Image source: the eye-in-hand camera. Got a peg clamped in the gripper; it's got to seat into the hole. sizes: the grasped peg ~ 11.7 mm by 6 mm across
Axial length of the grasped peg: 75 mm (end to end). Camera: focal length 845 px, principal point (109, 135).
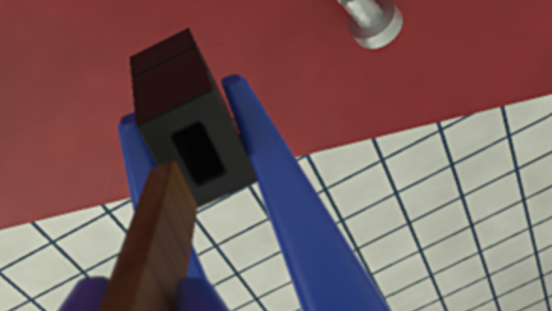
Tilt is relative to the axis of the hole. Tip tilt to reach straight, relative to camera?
8° toward the camera.

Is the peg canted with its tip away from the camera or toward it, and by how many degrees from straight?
Tip away from the camera, 8°

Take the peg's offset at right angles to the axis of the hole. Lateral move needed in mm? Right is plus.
6.8 mm

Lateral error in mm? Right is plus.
-6.8 mm

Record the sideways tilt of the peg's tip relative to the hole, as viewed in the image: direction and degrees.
Right, 7°

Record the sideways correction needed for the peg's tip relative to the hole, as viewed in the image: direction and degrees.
Left, 7°

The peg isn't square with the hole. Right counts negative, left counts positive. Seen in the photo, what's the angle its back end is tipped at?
7°

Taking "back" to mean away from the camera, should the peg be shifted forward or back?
forward
